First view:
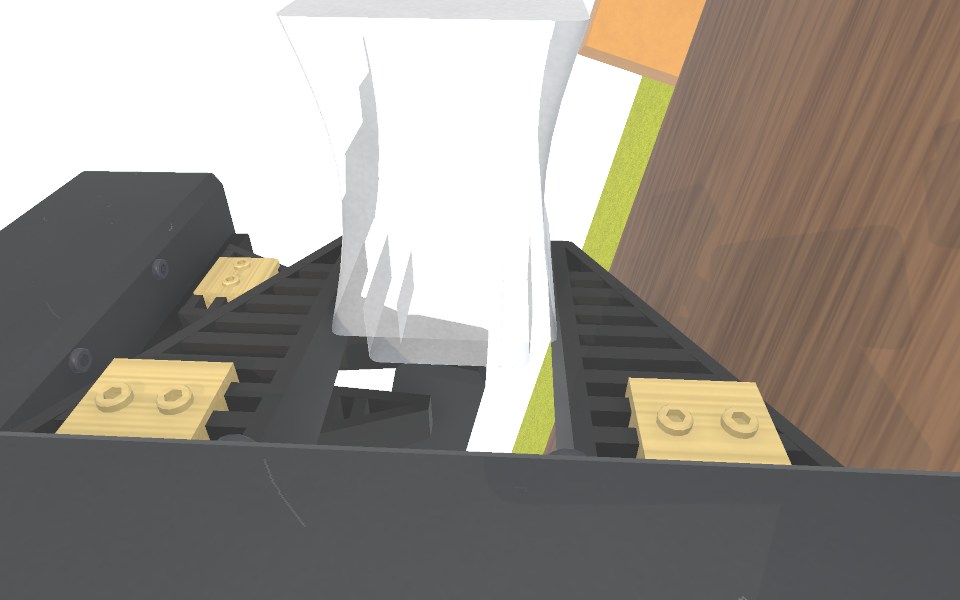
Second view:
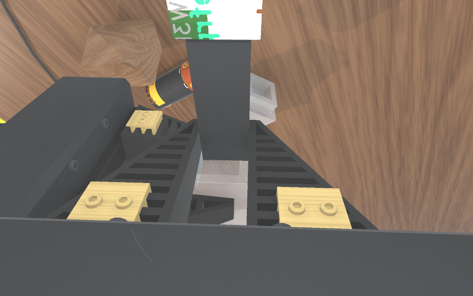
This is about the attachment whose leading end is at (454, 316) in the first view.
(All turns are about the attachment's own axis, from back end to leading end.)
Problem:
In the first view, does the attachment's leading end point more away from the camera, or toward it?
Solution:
away
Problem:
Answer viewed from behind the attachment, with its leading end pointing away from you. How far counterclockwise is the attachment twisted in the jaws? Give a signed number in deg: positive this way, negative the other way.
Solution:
0
